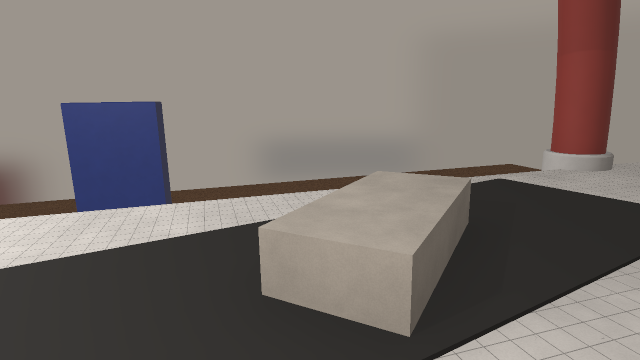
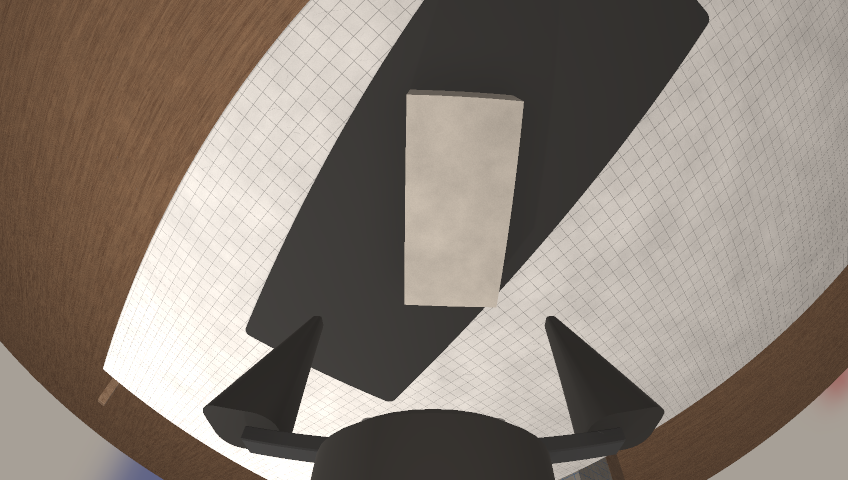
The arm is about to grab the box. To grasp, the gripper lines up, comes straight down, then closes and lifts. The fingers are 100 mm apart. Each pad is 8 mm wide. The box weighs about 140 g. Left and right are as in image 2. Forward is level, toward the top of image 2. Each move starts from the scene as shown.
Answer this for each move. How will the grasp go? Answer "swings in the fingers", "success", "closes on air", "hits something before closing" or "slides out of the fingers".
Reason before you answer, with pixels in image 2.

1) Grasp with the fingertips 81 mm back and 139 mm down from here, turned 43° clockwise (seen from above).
Open fingertips: (388, 255) and (473, 320)
Their height above the table: 36 mm
Way in: clear.
The fingers overlap it by 2 mm from their tips.
They meet a corner or a slope.
That's too steep for friction to hold.
Answer: slides out of the fingers

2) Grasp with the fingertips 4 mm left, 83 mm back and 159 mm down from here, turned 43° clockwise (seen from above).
Open fingertips: (385, 245) and (466, 308)
Their height above the table: 16 mm
Way in: clear.
The fingers overlap it by 22 mm from their tips.
They meet a corner or a slope.
That's too steep for friction to hold.
Answer: slides out of the fingers
